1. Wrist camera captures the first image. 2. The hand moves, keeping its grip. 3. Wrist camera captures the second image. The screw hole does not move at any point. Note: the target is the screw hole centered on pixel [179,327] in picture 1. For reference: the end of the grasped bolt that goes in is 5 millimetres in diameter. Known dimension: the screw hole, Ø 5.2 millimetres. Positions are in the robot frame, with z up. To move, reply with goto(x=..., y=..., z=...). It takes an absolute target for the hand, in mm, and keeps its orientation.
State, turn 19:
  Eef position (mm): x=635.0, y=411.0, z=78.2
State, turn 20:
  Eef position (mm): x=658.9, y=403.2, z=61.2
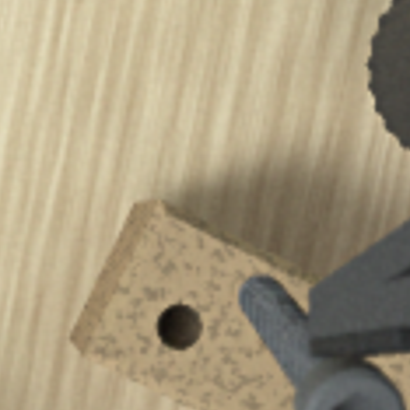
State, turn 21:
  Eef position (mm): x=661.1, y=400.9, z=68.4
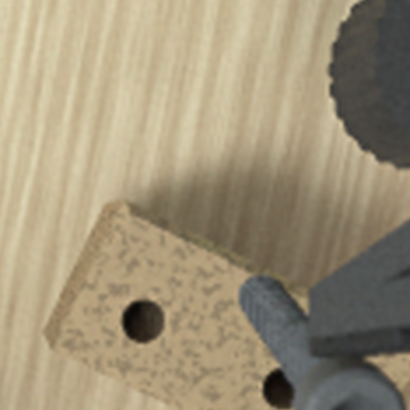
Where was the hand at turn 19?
x=635.0, y=411.0, z=78.2
